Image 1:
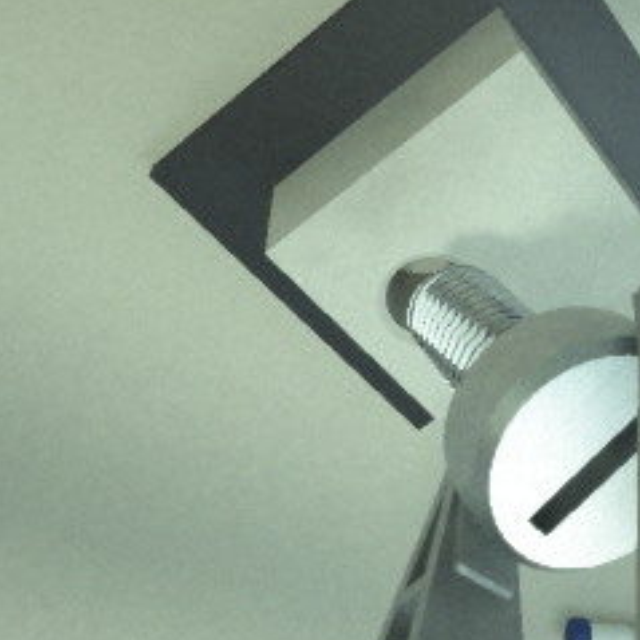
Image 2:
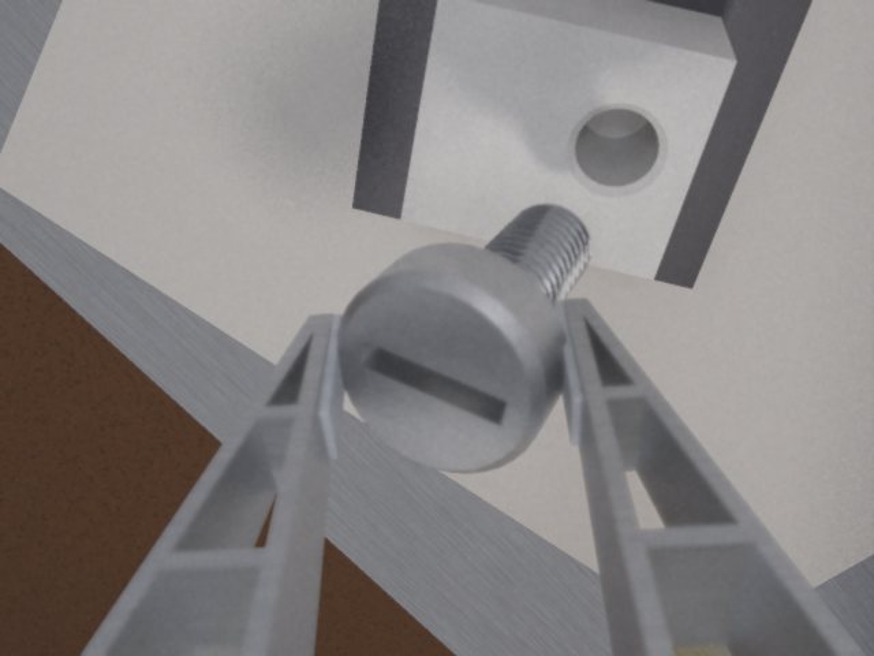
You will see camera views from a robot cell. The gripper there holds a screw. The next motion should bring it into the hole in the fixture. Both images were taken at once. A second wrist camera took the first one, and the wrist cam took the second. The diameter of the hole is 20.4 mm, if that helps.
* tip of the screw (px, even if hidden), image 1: (455, 311)
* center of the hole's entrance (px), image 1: (430, 301)
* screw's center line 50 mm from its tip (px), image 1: (562, 423)
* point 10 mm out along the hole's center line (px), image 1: (434, 323)
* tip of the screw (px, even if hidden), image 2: (550, 243)
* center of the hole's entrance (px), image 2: (616, 151)
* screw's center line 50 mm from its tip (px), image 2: (464, 344)
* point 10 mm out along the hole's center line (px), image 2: (616, 168)
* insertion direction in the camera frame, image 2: [0.17, -0.57, 0.81]
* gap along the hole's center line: 33.8 mm
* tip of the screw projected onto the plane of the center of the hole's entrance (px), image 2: (558, 180)
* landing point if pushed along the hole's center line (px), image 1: (441, 237)

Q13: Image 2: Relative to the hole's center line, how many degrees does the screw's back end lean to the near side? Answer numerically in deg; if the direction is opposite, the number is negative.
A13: +6

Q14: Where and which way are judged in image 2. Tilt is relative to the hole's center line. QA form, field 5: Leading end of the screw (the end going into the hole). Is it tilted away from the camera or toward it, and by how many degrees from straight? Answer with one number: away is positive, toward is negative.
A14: 6°

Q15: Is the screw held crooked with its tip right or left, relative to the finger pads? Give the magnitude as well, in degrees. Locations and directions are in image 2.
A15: right, 24°

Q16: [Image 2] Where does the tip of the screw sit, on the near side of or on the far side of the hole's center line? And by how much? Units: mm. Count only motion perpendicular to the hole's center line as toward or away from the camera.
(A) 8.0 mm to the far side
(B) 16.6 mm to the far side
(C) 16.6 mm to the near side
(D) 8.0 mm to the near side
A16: A

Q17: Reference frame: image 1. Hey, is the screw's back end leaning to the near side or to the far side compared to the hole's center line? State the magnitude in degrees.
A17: near side, 5°
